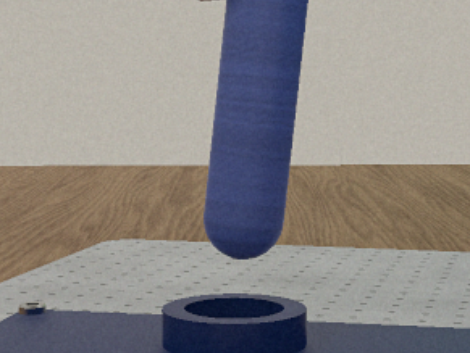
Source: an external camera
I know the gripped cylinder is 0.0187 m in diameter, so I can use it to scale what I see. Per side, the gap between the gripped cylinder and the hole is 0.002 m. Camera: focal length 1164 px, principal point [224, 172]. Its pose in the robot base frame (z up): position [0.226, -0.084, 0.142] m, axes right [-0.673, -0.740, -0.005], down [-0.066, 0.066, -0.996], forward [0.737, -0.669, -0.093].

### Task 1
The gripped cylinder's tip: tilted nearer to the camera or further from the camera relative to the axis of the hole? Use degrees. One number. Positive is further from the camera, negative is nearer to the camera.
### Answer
-1
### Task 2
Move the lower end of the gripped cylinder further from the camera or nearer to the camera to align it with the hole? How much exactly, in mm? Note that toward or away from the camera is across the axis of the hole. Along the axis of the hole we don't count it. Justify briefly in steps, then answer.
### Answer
Tip at [239, 258], hole at [234, 307]
Gap along the axis ≈ 9.9 mm
Pushed straight in, it lands at [239, 300]
Its miss has a component of 7.6 px further from the camera
Scale that way ≈ 0.9 px/mm
Offset = 7.6 / 0.9 = 8.4 mm
So: 8.4 mm nearer
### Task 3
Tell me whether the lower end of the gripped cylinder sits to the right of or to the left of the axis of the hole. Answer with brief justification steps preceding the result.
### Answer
Tip at [239, 258], hole at [234, 307]
Gap along the axis ≈ 9.9 mm
Pushed straight in, it lands at [239, 300]
Its miss has a component of 5.4 px to the right
Scale that way ≈ 4.35 px/mm
Offset = 5.4 / 4.35 = 1.2 mm
So: right
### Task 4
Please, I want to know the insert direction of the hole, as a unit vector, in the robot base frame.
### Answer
[0.00, 0.00, -1.00]
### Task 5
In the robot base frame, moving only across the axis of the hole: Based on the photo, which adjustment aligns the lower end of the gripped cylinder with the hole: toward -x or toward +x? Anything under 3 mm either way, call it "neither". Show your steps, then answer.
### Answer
Move to the right ≈ -1.2 mm, along [-0.68, -0.73, 0.00]
Move further from the camera ≈ -8.5 mm, along [0.73, -0.68, 0.00]
x: -1.2 × -0.68 + -8.5 × 0.73 = -5.4 mm
So: -x
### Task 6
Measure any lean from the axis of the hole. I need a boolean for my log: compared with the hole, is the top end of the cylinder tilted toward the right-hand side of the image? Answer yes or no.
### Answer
yes
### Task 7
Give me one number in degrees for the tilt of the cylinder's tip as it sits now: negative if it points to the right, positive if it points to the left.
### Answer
+6°
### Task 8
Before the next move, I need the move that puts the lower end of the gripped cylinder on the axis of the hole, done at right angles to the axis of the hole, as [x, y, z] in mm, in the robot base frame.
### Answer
[-5.4, 6.7, 0.0]
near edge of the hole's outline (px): [234, 318]
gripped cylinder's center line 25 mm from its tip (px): [250, 151]
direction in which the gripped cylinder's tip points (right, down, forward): [-0.11, 0.99, 0.07]
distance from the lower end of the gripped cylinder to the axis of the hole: 8.6 mm
